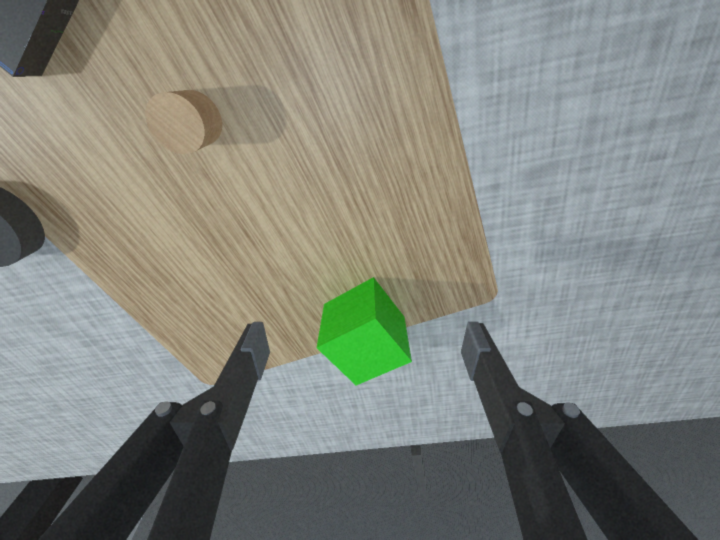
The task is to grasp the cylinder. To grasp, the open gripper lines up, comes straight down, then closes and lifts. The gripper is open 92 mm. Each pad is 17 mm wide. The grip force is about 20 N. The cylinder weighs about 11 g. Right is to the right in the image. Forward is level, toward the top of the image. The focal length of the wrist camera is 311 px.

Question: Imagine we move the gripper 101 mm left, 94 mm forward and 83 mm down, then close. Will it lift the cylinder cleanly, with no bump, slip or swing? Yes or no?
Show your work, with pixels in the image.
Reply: Open fingertips: (91, 97) and (262, 95)
Their height above the table: 17 mm
Way in: clear.
The fingers overlap it by 8 mm from their tips.
Width at the pads: 28 mm
Once gripped, the pads press on it about 15° from head-on.
Weight: about 11 g
Center of mass: (186, 121), 10 mm horizontally from the middle of where it's gripped
The pads can hold that.
Answer: Yes

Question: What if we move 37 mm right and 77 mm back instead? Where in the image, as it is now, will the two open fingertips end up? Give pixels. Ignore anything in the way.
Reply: (349, 430) and (503, 430)

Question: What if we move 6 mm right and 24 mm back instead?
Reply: (285, 371) and (466, 371)

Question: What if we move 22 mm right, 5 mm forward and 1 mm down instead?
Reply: (313, 328) and (512, 328)

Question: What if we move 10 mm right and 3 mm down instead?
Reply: (290, 332) and (483, 332)

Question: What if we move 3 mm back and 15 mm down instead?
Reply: (275, 320) and (454, 320)

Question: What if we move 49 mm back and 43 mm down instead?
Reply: (295, 344) and (433, 344)

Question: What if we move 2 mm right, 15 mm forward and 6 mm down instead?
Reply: (269, 304) and (470, 303)

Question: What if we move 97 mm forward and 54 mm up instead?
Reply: (77, 135) and (678, 129)
